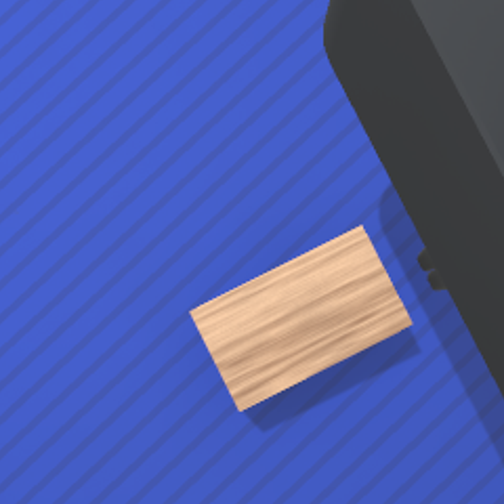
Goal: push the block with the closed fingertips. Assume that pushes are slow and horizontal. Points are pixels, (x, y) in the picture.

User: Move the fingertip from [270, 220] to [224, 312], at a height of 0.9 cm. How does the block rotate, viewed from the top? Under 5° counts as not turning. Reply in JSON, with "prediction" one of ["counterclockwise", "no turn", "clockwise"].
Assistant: {"prediction": "counterclockwise"}
